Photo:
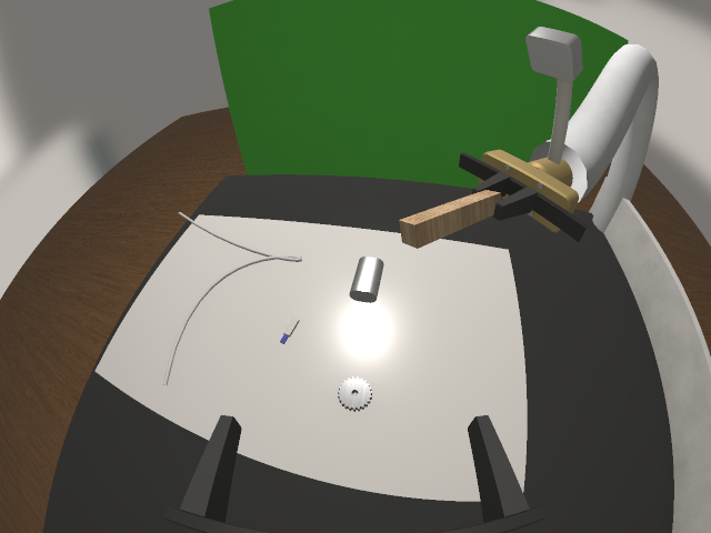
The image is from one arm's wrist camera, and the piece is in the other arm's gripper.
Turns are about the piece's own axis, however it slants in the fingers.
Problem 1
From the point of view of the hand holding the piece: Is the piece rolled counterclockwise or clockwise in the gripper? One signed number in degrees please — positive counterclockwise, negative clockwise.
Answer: -20
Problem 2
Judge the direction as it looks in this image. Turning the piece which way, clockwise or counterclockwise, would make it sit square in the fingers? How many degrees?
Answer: 20 deg clockwise
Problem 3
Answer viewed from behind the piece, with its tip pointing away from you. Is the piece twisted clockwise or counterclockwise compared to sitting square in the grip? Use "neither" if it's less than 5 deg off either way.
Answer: clockwise
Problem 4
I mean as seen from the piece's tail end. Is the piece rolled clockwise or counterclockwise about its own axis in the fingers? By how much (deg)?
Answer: 20 deg clockwise
